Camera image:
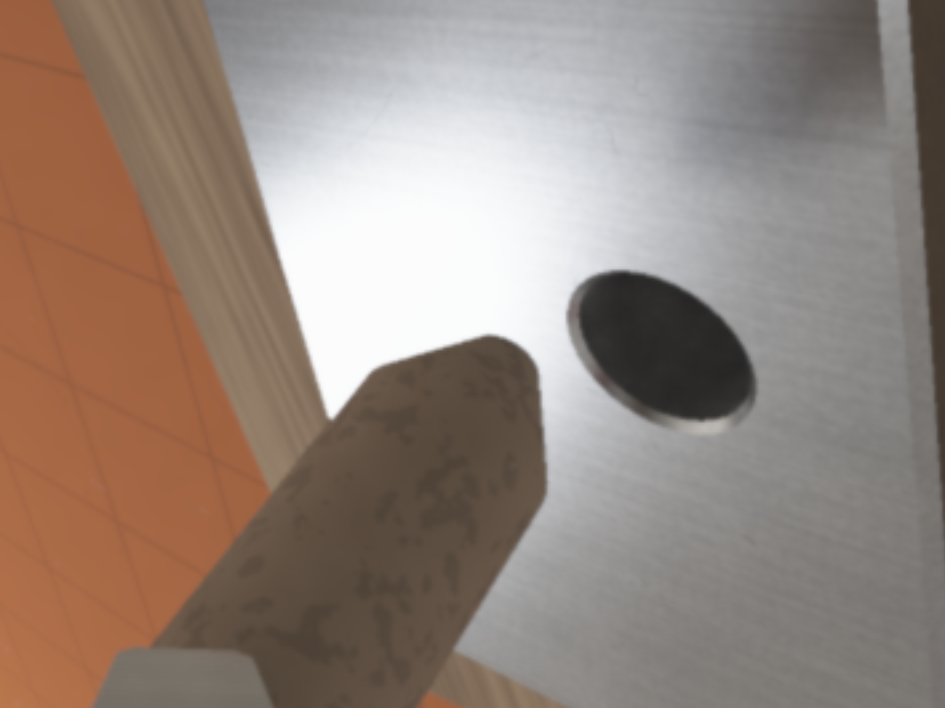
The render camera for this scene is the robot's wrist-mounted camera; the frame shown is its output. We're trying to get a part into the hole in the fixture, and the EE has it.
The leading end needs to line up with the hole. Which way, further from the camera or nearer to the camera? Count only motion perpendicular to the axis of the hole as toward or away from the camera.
Further
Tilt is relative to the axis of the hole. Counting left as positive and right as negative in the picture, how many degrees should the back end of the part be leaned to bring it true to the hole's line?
5°
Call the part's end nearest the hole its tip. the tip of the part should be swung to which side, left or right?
right
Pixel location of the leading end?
(504, 362)
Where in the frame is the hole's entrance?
(656, 353)
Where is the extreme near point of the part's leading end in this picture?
(519, 344)
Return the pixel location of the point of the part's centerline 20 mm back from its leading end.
(373, 549)
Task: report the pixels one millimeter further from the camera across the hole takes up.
7.8
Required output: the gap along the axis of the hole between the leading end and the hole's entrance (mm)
17
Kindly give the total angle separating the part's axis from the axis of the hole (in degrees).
6
